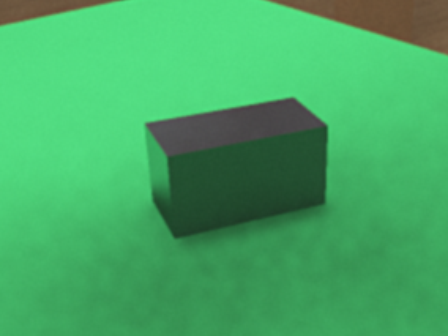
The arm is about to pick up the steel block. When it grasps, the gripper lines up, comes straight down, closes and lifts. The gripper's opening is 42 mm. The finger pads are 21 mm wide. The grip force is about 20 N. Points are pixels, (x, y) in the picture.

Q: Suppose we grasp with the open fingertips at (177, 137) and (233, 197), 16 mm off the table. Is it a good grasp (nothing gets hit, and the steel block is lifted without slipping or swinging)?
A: Yes.
